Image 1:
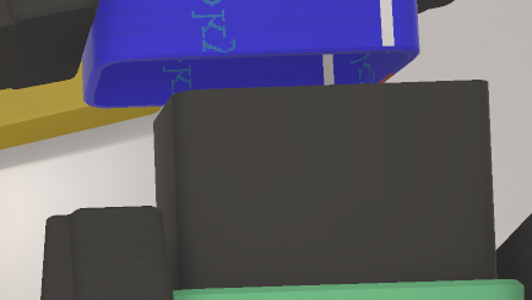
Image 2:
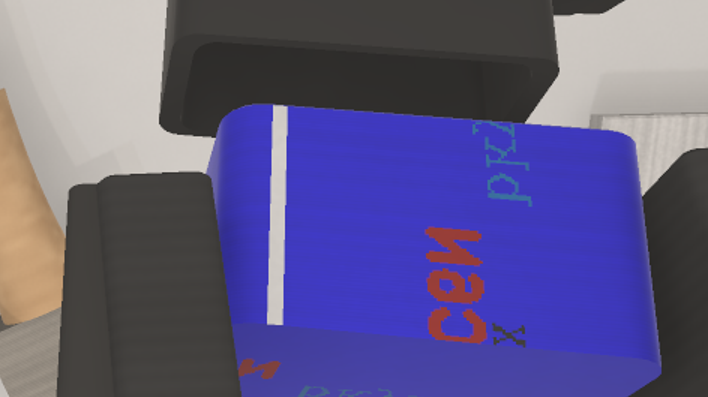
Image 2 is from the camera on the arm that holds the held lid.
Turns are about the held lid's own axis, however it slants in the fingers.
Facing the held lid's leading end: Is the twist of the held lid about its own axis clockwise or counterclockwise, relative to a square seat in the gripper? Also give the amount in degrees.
0 degrees
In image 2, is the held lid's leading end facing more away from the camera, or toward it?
Away
